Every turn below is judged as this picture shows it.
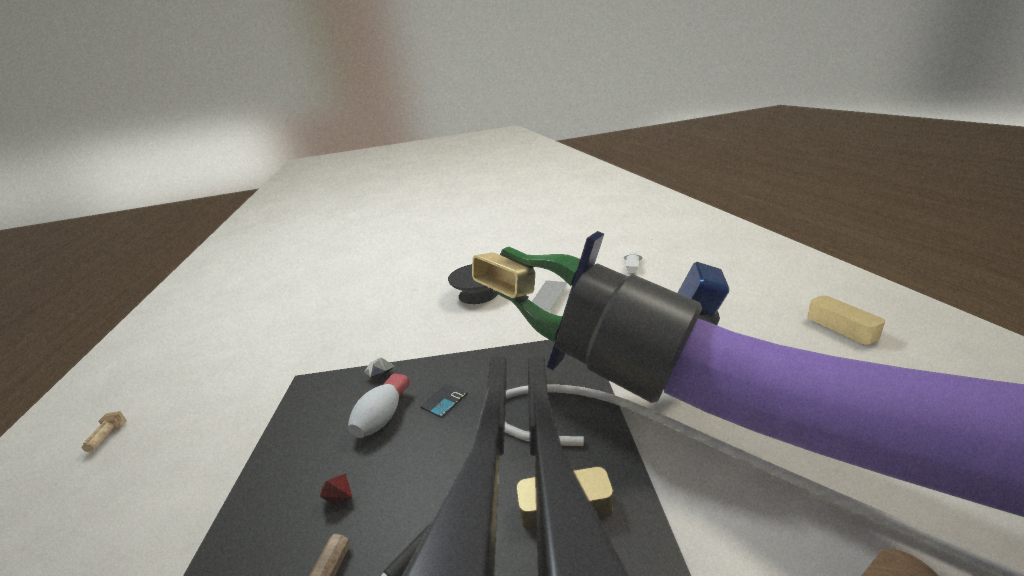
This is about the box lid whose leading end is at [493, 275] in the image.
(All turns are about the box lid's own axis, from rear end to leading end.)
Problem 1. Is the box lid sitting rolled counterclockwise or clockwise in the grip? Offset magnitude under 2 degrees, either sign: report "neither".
Counterclockwise
